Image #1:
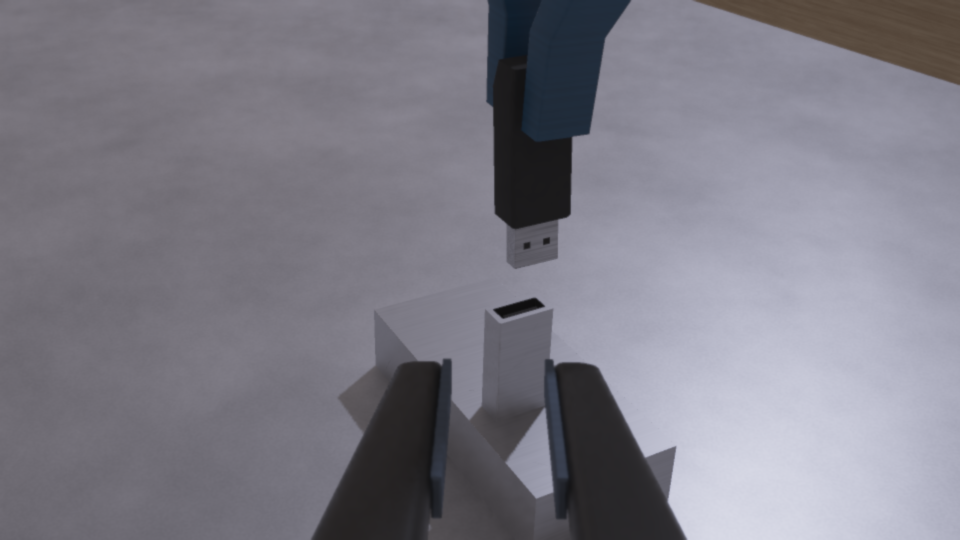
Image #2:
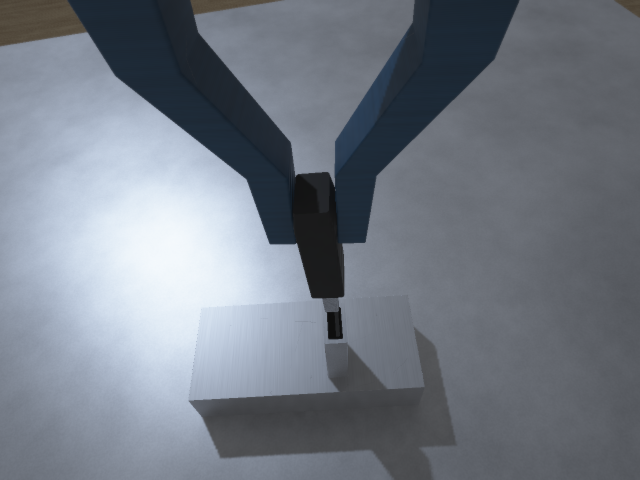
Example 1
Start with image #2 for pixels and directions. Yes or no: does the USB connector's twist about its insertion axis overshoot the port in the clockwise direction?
Yes

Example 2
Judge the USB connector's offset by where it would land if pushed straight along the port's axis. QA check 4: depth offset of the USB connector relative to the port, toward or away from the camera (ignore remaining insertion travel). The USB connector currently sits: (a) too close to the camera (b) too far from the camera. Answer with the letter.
b

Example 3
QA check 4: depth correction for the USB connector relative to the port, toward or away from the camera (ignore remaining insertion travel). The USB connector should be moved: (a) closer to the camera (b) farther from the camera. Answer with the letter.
a

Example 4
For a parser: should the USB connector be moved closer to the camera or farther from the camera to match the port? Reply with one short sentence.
It should be moved closer to the camera.

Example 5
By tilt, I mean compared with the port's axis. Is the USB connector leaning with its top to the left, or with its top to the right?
Top to the left
